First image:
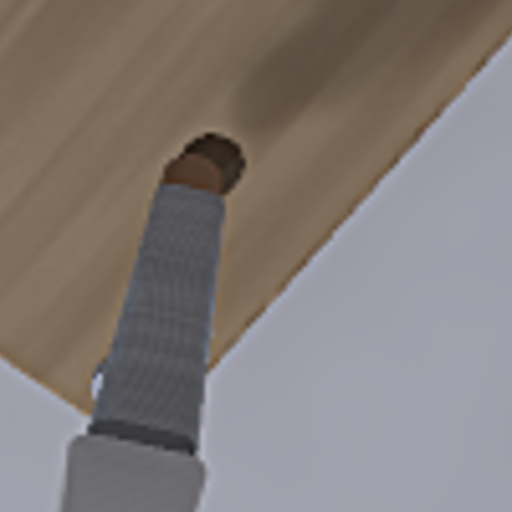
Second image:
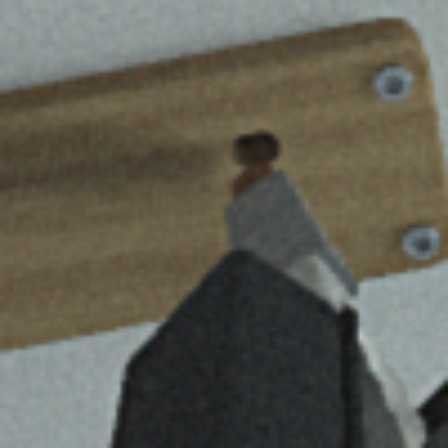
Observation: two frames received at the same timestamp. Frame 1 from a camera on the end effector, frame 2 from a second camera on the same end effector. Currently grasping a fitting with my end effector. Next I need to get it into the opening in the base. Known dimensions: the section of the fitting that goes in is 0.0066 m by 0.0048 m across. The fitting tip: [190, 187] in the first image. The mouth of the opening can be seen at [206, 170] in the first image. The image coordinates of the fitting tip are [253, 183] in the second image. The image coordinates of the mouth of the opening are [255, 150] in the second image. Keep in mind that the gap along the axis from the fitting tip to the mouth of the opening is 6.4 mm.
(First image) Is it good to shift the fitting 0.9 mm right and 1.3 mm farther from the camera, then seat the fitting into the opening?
No. Swing the fitting's back end 9 degrees closer to the camera, pivoting on its leading end. Turn it 24 degrees clockwise, as seen from its back end. Then make that move, and guide it straight in.
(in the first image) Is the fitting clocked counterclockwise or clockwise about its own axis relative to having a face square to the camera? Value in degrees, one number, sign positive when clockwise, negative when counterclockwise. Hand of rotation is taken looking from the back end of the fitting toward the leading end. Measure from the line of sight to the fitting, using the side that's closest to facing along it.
2
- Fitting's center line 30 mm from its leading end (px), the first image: [137, 449]
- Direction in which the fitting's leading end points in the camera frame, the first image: [0.04, -0.51, 0.86]
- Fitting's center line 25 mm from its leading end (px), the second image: [286, 265]
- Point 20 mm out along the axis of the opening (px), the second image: [261, 225]
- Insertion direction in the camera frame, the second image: [-0.08, -0.30, 0.95]
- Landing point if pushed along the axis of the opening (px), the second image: [251, 160]
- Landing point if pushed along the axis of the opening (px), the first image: [198, 154]
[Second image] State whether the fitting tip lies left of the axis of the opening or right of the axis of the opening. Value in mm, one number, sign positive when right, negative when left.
-0.6
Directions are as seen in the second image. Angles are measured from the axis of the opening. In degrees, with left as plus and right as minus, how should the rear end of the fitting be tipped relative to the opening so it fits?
+7°
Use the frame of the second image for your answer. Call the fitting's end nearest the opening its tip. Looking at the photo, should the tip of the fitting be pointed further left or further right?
It should be pointed further right.
